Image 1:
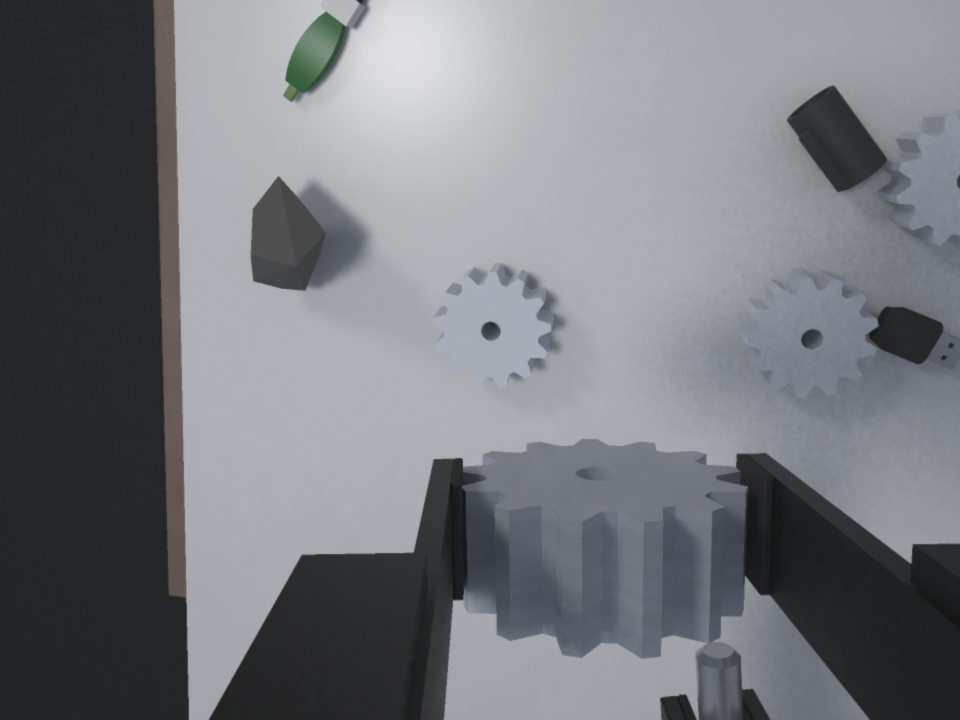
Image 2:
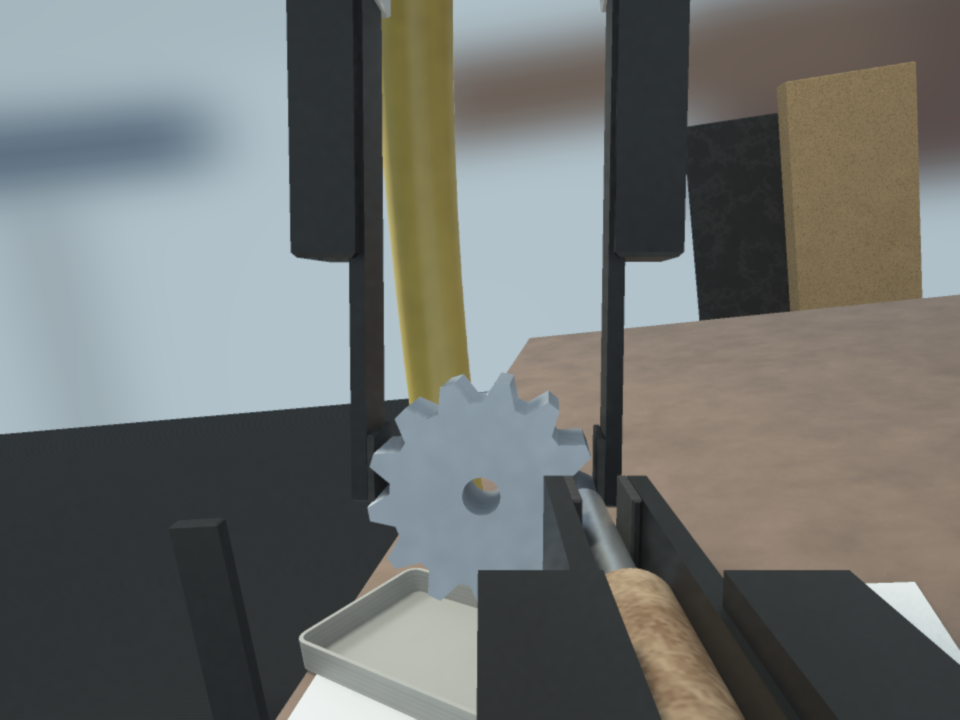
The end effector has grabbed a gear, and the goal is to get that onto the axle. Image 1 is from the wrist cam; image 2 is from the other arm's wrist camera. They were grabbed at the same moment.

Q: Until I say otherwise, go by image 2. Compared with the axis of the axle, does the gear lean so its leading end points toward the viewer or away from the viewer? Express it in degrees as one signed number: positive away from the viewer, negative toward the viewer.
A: -4

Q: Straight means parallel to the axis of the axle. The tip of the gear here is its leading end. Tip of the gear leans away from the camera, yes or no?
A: No

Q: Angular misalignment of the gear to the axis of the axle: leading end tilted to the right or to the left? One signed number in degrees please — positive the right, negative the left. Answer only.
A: -4

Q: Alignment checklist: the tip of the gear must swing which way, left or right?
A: right
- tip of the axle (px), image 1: (717, 649)
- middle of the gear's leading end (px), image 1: (598, 588)
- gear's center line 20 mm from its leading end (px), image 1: (599, 476)
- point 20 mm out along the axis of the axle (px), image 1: (712, 541)
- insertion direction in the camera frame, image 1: [0.10, 0.97, 0.20]
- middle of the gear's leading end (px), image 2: (481, 496)
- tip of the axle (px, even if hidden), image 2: (583, 506)
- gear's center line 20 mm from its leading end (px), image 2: (488, 475)
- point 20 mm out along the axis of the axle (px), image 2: (571, 477)
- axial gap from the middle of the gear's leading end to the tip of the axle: 12 mm
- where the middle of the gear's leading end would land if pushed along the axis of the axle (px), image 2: (481, 516)
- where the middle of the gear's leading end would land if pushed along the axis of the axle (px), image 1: (603, 654)

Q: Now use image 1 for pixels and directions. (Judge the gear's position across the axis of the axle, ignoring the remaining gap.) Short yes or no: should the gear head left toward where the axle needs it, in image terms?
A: No

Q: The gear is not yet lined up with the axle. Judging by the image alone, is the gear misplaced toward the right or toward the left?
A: Toward the left
